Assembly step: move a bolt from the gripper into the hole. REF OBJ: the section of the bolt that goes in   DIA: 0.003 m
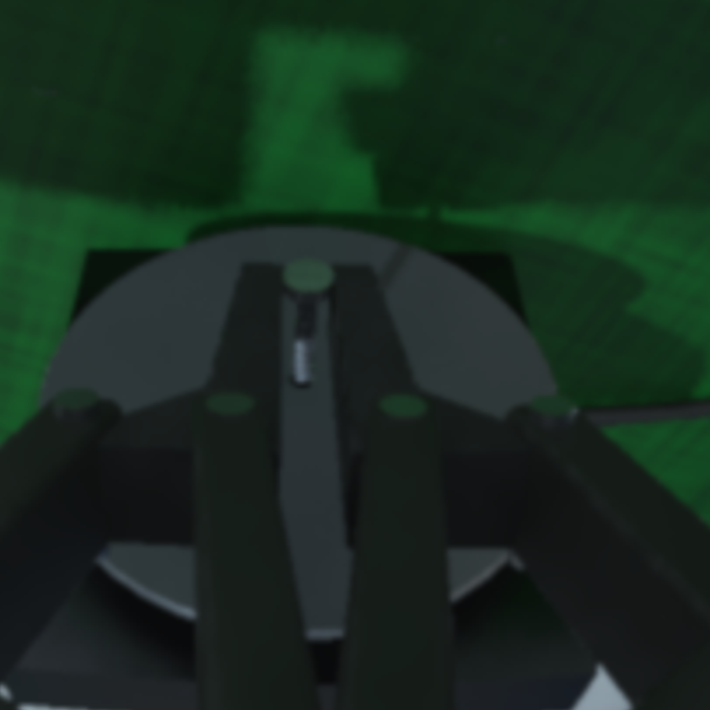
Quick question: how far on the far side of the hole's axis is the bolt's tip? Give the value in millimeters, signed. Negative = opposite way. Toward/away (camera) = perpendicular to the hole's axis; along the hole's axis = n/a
-4.1
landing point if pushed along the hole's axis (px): (303, 397)
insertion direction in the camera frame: [0.02, 0.78, 0.63]
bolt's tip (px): (303, 375)
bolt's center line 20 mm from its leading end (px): (308, 278)
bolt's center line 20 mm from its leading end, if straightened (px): (307, 280)
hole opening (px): (301, 378)
